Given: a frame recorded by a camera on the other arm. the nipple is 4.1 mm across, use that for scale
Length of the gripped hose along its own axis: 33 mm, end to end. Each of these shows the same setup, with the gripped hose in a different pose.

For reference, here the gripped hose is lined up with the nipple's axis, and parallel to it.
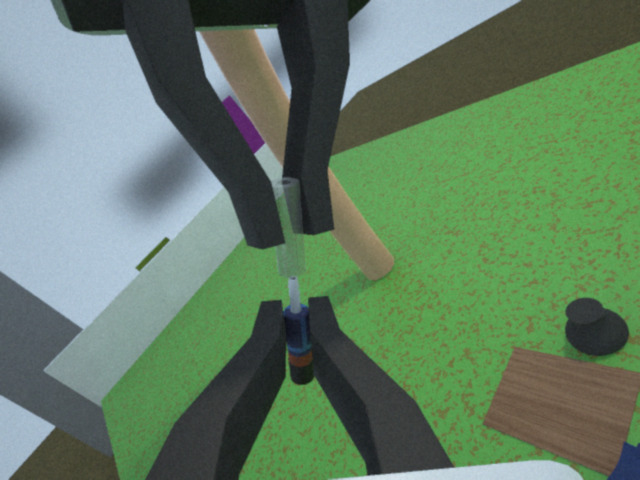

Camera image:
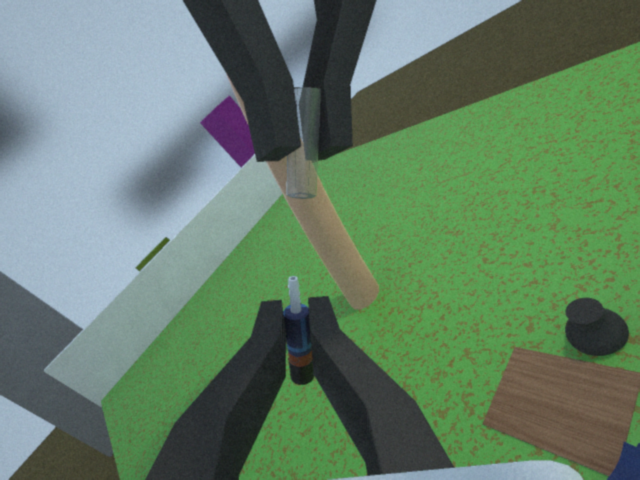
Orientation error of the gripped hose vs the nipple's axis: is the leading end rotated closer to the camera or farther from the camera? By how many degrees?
closer, 8 deg

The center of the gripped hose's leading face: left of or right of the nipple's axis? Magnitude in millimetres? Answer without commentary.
right, 5.3 mm

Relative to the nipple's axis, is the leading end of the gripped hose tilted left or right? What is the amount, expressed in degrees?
left, 6 deg

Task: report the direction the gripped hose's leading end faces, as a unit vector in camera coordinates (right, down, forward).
[-0.04, 0.95, 0.32]
